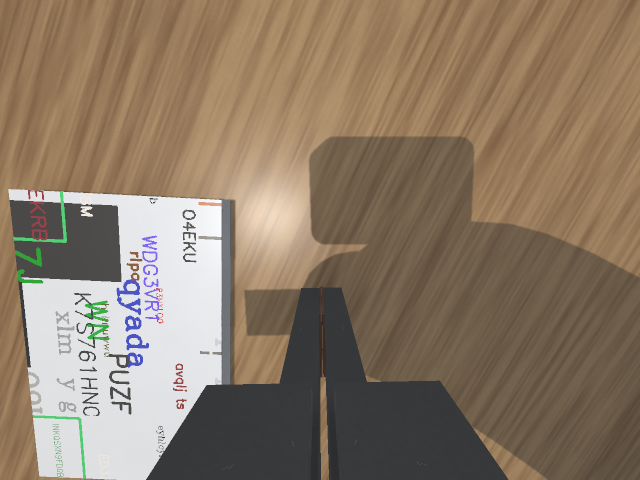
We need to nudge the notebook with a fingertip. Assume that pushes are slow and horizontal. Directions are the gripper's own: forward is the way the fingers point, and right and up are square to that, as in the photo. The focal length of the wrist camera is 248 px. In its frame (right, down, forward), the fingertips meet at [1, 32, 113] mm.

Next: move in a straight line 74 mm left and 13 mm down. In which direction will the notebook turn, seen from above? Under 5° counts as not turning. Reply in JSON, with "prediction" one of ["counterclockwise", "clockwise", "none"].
{"prediction": "none"}
